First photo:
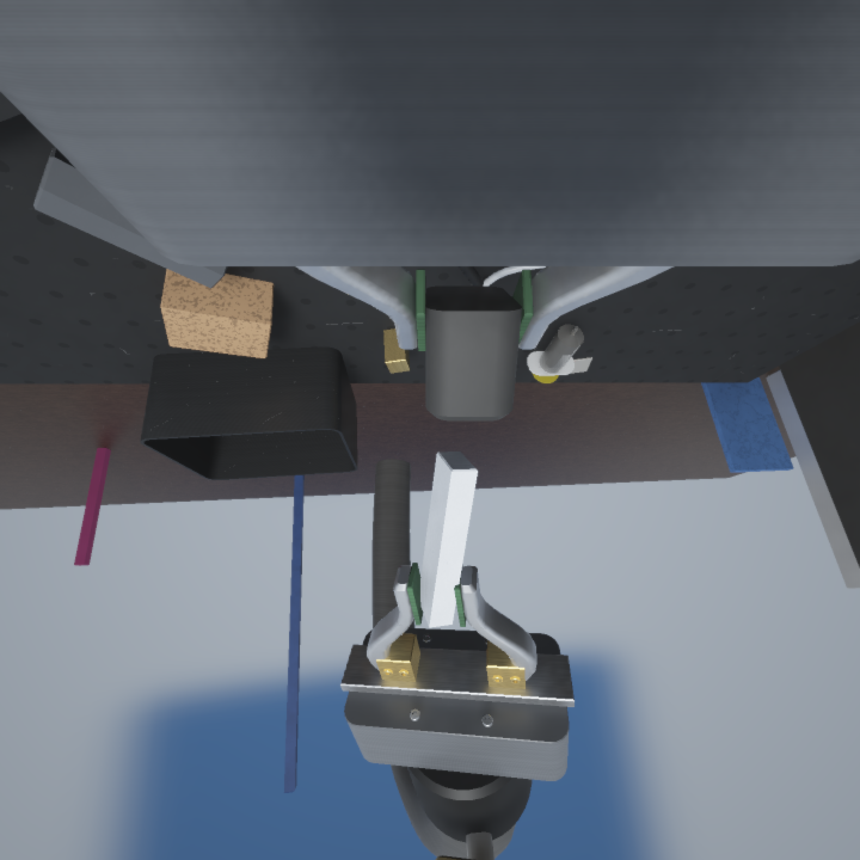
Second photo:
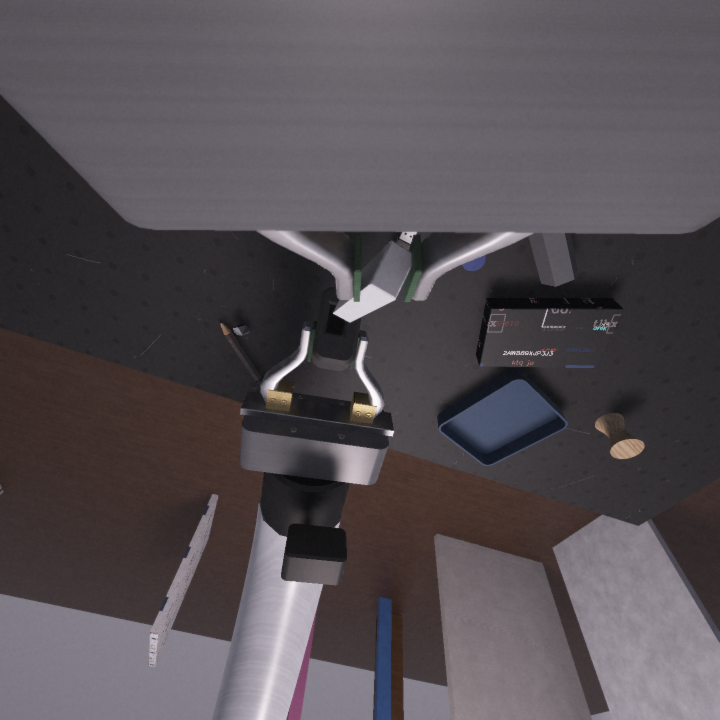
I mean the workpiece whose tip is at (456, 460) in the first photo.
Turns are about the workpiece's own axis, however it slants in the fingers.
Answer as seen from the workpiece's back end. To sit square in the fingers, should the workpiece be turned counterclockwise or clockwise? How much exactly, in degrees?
Counterclockwise, 27°
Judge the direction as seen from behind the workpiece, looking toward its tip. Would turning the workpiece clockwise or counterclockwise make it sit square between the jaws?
Counterclockwise
